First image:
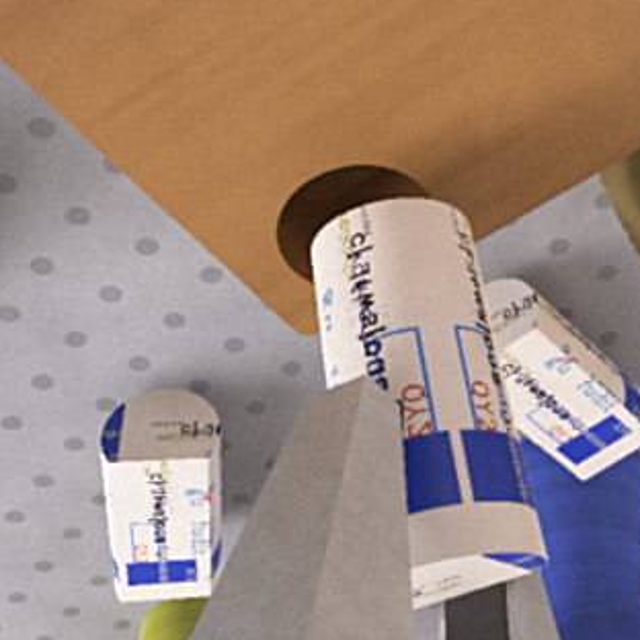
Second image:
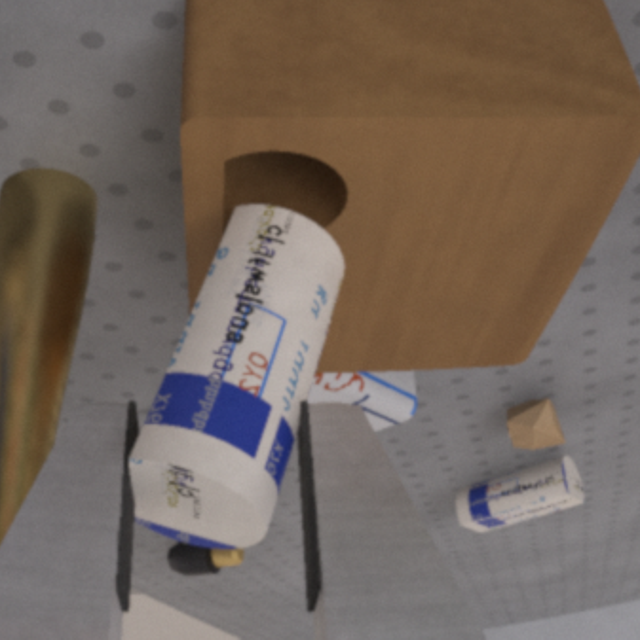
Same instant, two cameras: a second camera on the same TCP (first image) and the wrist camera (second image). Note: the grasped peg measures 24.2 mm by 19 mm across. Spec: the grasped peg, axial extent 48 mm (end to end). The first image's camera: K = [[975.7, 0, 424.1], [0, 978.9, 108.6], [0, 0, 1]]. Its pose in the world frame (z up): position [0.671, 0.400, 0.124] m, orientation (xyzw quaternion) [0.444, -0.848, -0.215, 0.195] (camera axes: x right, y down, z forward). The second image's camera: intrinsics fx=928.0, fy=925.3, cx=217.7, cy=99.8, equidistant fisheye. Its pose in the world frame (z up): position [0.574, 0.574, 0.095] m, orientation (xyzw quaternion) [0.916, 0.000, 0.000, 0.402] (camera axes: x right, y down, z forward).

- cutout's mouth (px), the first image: (358, 230)
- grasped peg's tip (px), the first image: (391, 243)
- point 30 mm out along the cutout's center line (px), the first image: (376, 374)
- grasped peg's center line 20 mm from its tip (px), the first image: (413, 366)
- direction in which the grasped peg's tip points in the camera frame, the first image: [-0.17, -0.78, 0.60]
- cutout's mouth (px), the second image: (270, 200)
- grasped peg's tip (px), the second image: (273, 257)
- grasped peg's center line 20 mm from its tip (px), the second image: (239, 350)
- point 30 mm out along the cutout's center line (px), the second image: (276, 360)
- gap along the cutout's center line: 0.008 m
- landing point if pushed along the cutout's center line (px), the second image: (271, 219)
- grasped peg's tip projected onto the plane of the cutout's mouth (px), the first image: (386, 211)
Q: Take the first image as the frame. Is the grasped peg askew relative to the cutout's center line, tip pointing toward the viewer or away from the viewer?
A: toward
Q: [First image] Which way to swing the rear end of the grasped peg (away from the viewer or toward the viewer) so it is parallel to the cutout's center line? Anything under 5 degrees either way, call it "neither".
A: toward
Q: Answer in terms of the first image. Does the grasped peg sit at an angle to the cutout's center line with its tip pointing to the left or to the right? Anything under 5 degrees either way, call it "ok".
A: ok
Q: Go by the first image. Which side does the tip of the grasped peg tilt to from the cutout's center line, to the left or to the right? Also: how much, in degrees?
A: left, 0.7 degrees
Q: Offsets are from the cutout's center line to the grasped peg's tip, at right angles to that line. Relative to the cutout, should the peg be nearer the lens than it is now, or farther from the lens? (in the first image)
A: Farther
